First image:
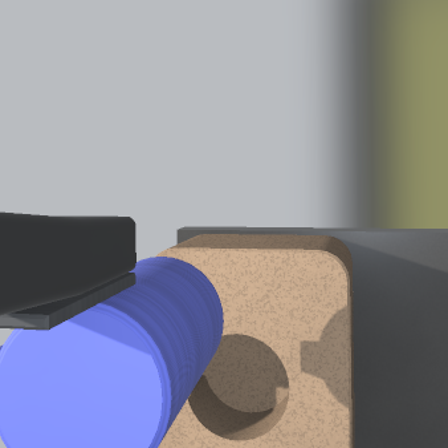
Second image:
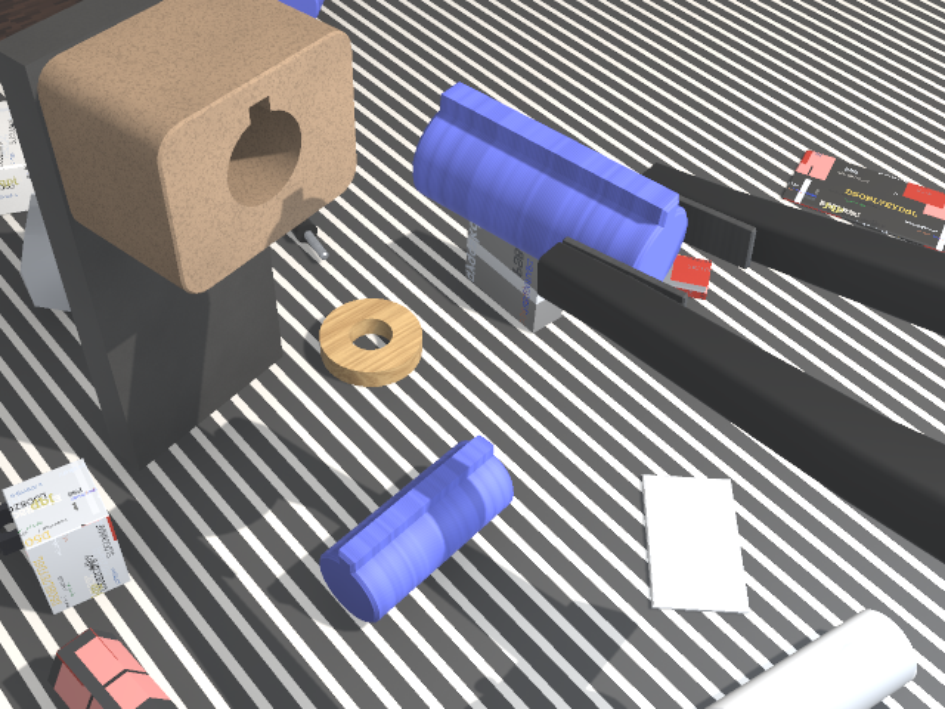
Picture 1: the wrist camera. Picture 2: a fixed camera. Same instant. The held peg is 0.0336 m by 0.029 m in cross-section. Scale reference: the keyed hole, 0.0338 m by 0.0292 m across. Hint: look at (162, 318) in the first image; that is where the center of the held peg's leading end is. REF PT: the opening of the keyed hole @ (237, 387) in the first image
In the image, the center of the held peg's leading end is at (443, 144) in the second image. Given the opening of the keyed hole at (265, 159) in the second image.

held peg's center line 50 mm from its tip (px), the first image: (108, 368)
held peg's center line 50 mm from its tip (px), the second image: (595, 227)
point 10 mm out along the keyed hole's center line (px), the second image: (291, 173)
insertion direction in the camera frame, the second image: [-0.79, -0.47, 0.39]
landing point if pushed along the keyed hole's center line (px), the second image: (326, 85)
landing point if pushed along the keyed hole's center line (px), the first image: (197, 291)
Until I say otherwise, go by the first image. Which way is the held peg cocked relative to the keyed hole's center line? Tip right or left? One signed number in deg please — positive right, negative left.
-2
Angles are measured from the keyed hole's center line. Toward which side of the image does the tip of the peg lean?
Left
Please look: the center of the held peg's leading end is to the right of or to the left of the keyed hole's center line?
left
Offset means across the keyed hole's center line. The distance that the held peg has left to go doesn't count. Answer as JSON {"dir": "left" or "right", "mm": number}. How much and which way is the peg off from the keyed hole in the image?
{"dir": "left", "mm": 11.1}
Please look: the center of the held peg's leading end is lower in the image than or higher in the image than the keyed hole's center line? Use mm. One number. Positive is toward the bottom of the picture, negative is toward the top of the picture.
-26.1
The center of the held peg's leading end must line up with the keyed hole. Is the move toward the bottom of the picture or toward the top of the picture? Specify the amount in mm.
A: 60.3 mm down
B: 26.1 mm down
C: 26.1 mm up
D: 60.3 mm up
B
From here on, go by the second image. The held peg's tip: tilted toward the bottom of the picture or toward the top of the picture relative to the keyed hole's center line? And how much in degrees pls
up, 1°
